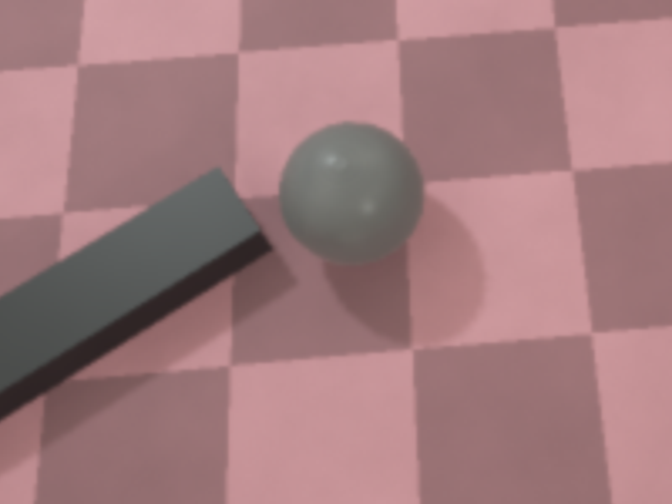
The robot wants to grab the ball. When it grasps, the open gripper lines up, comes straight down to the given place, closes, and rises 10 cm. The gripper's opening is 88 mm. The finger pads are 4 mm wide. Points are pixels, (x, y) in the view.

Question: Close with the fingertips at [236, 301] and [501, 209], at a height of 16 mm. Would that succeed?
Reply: No.
